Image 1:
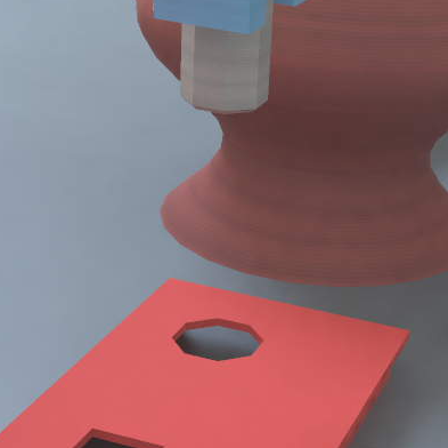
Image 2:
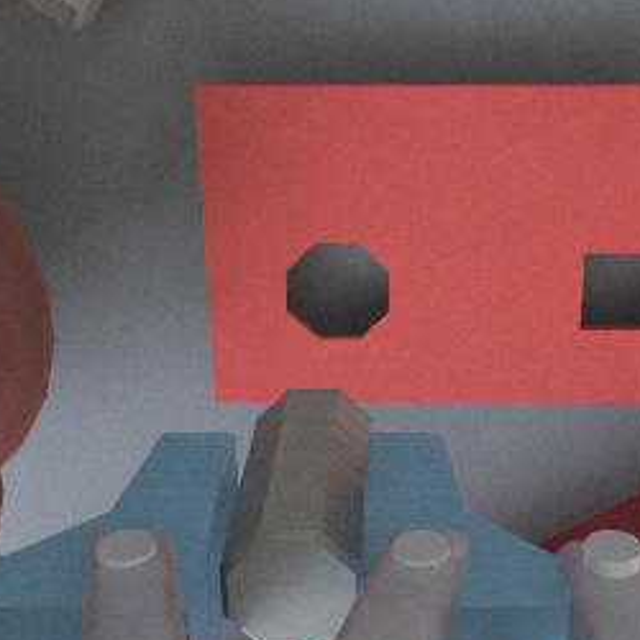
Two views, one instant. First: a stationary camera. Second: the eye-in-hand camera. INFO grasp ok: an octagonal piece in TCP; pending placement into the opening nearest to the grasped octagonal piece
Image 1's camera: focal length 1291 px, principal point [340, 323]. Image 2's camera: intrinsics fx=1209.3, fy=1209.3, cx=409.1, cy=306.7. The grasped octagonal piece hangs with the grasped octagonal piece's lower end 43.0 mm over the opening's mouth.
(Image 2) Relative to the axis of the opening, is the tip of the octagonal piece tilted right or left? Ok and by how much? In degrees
0 degrees
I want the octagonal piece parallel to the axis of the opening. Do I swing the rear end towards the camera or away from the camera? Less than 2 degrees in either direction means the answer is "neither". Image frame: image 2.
neither
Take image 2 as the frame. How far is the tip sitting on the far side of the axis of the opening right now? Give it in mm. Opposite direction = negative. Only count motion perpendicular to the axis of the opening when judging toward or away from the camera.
0.9
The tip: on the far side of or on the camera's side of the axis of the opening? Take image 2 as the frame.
far side
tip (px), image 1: [224, 102]
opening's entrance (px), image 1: [217, 338]
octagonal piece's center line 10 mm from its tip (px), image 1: [226, 40]
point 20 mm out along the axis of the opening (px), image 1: [222, 234]
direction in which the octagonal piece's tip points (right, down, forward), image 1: [-0.08, 0.89, 0.45]
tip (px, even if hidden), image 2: [316, 437]
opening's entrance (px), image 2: [337, 292]
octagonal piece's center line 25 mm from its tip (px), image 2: [296, 565]
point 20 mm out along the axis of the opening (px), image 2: [328, 347]
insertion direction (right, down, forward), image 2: [0.00, -0.37, 0.93]
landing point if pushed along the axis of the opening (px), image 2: [337, 297]
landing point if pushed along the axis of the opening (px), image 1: [213, 337]
